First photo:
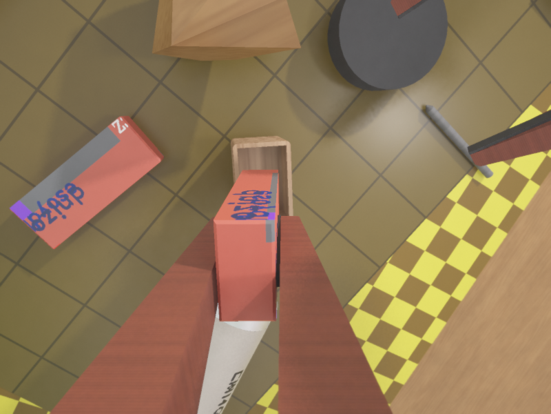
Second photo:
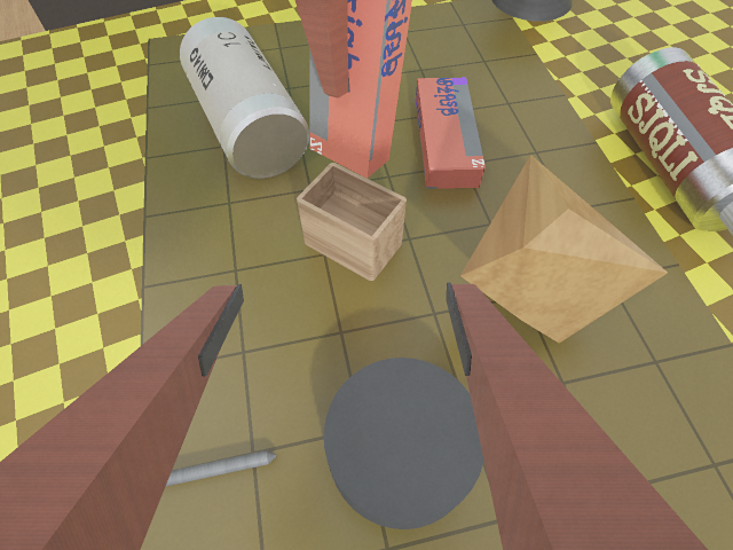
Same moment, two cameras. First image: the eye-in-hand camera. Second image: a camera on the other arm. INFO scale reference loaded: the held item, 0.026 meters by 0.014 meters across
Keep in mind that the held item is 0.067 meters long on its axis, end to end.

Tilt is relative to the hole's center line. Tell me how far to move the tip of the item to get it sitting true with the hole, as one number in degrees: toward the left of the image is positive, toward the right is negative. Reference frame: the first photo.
9.4°
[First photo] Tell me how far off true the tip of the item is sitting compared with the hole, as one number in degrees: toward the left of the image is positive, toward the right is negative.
-9.4°
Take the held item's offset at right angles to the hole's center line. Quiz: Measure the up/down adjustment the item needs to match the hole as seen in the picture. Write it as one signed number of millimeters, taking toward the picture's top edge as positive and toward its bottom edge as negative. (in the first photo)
+3.0 mm
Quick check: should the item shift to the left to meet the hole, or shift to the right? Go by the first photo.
It should shift to the right.
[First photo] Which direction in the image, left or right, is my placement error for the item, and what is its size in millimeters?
Left, 3.3 mm
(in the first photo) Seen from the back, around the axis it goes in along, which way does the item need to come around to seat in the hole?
Counterclockwise
